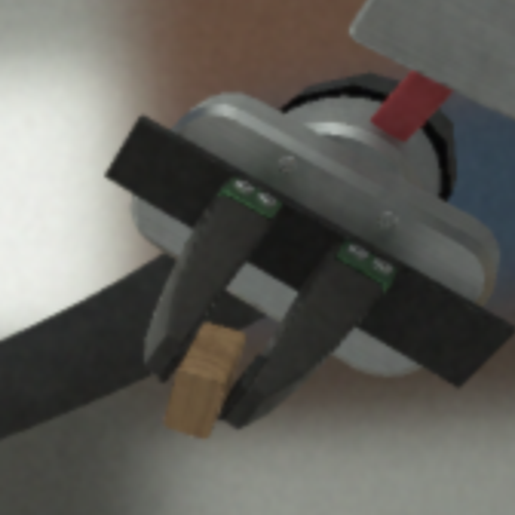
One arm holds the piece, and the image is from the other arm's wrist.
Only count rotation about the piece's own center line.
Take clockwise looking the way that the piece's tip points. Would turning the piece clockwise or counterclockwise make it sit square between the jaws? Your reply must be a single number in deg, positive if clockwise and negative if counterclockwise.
-17.7

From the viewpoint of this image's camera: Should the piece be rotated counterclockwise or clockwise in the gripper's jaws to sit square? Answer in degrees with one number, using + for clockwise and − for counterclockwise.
17.7

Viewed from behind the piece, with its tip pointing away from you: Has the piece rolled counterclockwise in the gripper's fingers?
no
